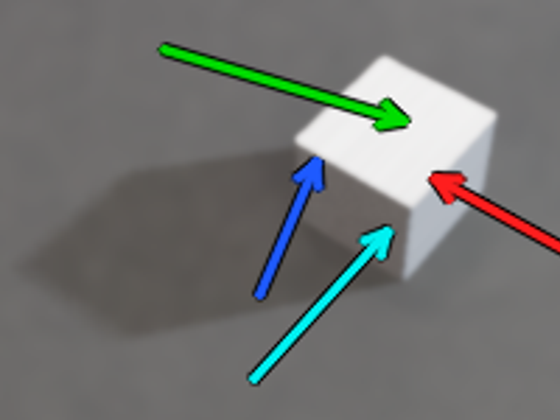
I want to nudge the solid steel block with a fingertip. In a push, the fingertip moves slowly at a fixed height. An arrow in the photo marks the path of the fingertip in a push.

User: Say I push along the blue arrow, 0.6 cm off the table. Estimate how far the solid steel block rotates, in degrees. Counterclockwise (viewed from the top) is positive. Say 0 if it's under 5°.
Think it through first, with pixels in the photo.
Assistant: The push goes from [259, 295] to [316, 162].
In the photo, it goes mostly up.
The center of mass is at [393, 166]. Projected to the push's height, it's at [392, 180].
The push's line passes left of the center of mass.
Pushing up, left of the center of mass, turns it clockwise.
Answer: -32
